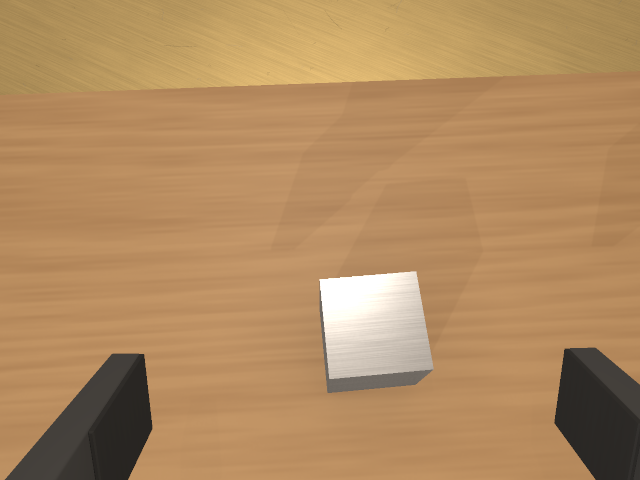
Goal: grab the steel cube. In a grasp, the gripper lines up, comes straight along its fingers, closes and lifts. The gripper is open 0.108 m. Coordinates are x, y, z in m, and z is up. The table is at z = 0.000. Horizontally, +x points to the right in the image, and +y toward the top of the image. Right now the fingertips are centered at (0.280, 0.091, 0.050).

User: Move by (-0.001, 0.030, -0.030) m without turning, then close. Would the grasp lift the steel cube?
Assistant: Yes

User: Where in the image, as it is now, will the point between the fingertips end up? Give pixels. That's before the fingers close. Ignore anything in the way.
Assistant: (343, 309)

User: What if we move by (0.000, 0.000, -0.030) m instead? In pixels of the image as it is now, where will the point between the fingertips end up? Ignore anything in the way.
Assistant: (348, 402)

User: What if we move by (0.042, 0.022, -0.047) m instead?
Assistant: (460, 343)

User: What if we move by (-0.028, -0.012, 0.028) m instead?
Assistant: (228, 432)

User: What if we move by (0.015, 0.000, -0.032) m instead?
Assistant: (393, 402)

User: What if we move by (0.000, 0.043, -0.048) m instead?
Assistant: (343, 291)
